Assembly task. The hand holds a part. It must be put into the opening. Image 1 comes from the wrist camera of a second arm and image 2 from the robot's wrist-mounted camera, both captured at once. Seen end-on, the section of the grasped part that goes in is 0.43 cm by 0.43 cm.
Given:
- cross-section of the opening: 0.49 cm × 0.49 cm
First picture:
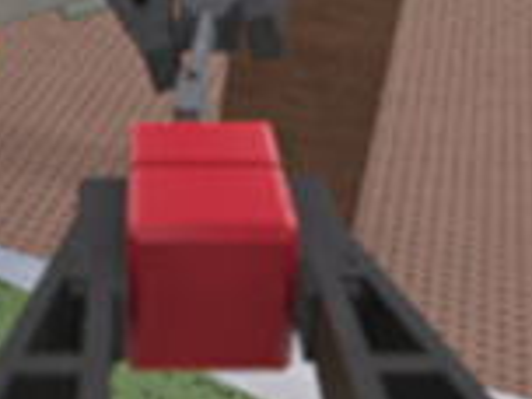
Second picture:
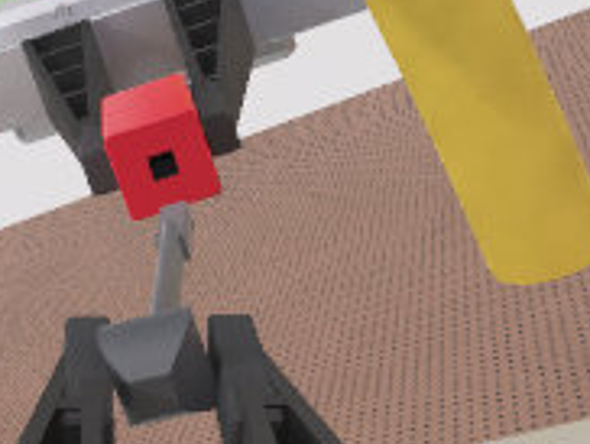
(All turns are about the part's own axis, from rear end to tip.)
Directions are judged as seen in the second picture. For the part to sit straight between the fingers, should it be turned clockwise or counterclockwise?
clockwise
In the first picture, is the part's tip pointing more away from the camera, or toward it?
toward
